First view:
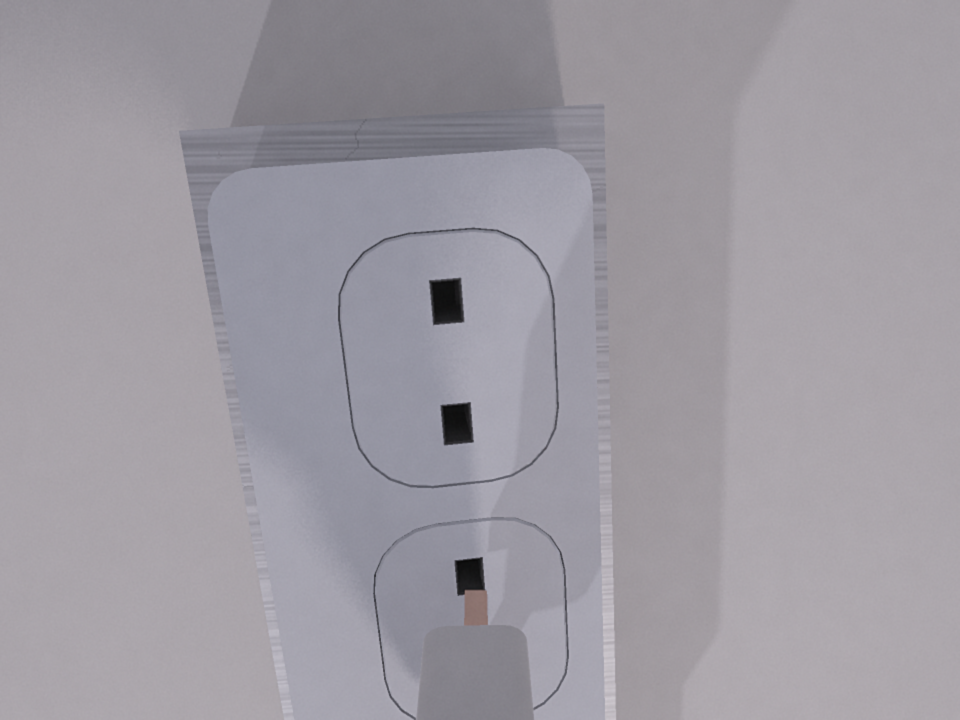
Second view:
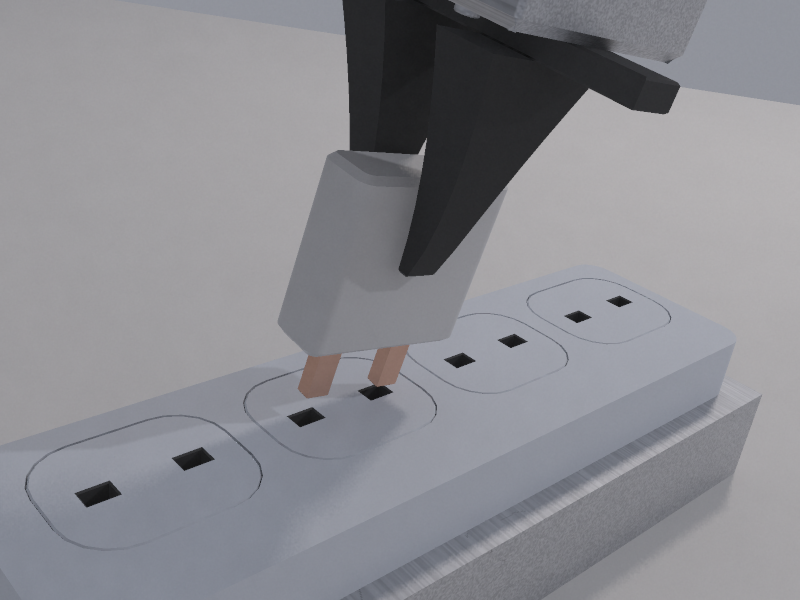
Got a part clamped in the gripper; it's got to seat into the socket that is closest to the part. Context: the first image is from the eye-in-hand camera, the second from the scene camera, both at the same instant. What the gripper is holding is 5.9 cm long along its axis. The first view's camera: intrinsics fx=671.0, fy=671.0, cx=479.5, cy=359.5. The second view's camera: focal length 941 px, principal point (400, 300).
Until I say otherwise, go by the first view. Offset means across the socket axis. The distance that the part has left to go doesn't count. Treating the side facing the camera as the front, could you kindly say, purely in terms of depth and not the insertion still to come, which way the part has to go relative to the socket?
Toward the front
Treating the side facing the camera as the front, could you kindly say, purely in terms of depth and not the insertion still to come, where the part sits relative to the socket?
Behind it
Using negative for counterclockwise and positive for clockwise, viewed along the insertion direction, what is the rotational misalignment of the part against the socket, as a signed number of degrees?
+2°
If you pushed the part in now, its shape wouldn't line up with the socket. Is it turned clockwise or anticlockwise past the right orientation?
It's turned clockwise past it.
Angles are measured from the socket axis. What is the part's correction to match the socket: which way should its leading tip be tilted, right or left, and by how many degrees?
Left, 6 degrees
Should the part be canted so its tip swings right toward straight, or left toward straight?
Left
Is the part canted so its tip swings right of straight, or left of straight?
Right
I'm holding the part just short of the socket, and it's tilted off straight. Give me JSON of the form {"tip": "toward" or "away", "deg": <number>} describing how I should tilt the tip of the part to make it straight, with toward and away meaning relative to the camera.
{"tip": "away", "deg": 8}
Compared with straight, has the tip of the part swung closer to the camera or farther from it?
closer
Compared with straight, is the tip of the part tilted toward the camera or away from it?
The tip is tilted 8° toward the camera.
